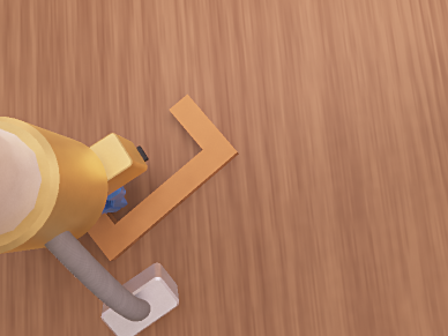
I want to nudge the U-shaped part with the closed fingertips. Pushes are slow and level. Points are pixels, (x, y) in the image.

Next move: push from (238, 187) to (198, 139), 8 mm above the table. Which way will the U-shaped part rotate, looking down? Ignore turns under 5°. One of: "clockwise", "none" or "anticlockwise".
anticlockwise
